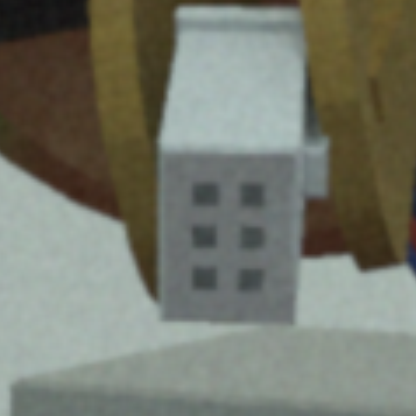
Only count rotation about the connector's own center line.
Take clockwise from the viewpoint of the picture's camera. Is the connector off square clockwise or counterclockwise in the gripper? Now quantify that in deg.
Clockwise, 12 deg
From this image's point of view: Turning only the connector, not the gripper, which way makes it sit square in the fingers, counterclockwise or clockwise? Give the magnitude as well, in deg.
Counterclockwise, 12 deg
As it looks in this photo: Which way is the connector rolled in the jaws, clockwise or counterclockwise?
Clockwise
